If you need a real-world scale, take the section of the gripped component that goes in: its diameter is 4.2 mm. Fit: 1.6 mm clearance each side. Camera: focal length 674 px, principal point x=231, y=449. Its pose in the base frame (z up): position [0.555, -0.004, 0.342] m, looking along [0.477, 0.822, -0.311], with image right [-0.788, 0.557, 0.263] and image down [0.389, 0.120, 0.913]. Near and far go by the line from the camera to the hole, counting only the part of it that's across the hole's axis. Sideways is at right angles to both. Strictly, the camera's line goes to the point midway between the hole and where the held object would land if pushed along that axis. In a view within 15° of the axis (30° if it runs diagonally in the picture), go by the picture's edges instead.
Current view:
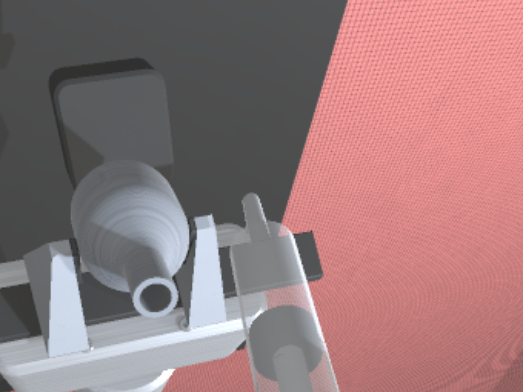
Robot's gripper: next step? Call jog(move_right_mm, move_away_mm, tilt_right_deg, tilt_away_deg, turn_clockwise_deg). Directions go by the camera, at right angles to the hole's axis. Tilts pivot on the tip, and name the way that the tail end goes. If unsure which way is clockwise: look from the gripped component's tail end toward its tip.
jog(-27.4, 14.4, 11, -3, 0)
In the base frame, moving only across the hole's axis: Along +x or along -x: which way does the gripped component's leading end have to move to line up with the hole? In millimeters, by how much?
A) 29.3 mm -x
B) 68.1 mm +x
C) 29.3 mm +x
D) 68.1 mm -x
C
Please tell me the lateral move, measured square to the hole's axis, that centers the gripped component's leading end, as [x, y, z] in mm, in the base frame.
[29.3, 2.4, 9.9]
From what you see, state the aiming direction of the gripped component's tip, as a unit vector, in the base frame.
[0.08, 0.36, -0.93]
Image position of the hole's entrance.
x=155, y=298
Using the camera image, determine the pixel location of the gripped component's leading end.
x=250, y=200
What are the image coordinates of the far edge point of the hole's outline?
x=163, y=310
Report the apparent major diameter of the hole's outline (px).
33
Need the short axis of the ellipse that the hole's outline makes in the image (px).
28
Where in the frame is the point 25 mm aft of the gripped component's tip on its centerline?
x=269, y=277
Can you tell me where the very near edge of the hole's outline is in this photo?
x=148, y=285
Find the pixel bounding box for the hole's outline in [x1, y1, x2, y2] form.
[139, 283, 171, 312]
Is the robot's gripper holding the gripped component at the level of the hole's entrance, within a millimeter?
No
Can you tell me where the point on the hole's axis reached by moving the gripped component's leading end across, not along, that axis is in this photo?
x=162, y=316
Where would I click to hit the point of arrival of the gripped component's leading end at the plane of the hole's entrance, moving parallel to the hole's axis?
x=240, y=185
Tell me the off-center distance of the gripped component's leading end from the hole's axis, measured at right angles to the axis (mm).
31.0
